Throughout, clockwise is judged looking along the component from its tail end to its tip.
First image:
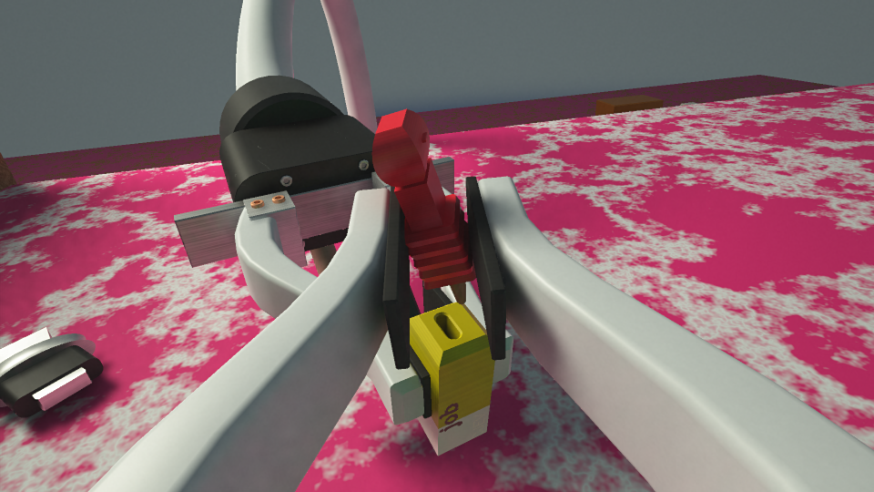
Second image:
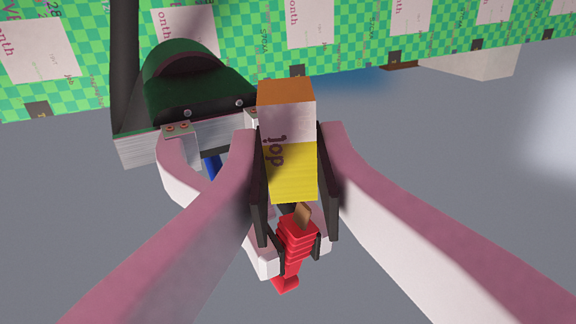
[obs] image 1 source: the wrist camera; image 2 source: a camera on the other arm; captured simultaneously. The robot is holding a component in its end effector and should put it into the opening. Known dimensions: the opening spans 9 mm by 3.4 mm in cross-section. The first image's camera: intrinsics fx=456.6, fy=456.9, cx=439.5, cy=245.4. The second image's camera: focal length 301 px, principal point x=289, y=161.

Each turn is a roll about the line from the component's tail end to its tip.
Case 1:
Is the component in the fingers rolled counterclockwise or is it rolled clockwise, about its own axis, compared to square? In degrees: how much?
7 degrees clockwise
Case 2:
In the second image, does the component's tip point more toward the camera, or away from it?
Toward
